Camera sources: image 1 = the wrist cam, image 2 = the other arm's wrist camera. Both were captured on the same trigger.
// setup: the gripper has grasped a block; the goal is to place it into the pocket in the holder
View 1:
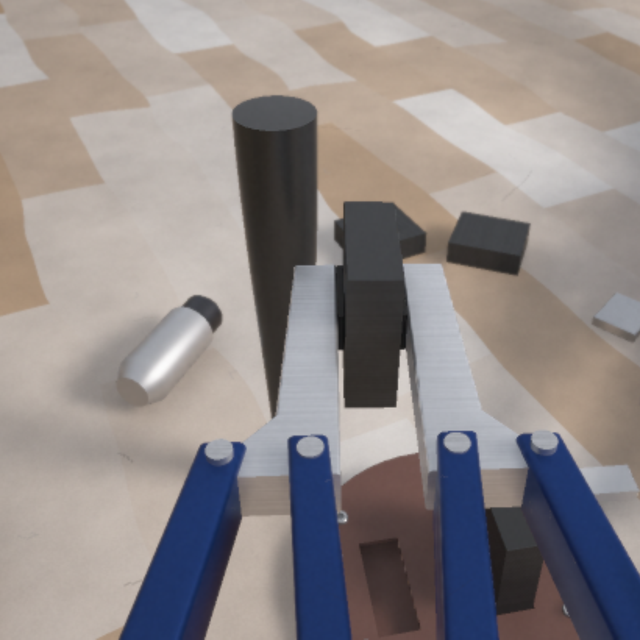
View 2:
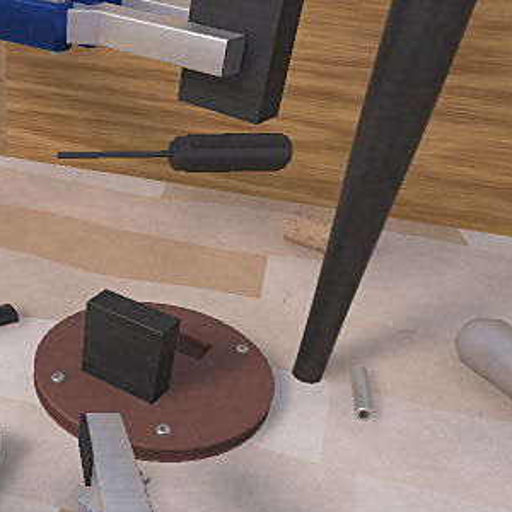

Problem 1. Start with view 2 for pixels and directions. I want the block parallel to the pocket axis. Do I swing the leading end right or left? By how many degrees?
0.4 degrees left
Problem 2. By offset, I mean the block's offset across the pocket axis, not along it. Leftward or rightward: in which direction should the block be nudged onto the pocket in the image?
Leftward
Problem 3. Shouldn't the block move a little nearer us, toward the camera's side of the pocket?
Yes
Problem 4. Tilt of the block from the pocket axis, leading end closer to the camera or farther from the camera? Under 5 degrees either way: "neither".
neither
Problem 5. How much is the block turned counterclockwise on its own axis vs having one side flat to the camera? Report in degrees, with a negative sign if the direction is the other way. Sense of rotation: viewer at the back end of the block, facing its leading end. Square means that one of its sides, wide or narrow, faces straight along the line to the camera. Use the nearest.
-31.8
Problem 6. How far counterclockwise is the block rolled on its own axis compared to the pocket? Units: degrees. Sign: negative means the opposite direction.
-8.3
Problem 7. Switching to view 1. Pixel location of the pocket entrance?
(388, 584)
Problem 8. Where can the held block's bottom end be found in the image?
(367, 362)
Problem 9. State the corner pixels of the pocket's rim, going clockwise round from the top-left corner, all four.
(358, 543), (397, 537), (421, 629), (378, 637)
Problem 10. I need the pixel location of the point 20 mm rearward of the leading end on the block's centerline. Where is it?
(369, 295)
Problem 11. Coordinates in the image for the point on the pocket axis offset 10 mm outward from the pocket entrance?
(389, 564)
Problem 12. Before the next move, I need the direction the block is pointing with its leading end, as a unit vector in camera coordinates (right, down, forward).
[-0.05, 0.83, 0.56]
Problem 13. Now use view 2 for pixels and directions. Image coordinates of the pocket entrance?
(171, 338)
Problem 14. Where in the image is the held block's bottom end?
(226, 108)
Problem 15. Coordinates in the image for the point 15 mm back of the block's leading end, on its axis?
(235, 58)
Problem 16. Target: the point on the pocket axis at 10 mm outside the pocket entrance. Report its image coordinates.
(174, 317)
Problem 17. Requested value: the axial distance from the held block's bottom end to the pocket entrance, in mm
87.5
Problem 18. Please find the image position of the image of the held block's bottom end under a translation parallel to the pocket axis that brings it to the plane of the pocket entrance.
(184, 332)
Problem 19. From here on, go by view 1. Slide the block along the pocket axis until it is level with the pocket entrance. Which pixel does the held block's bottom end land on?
(363, 582)
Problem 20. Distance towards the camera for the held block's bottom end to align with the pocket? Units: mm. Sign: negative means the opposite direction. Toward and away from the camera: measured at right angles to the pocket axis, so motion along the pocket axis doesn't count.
0.5
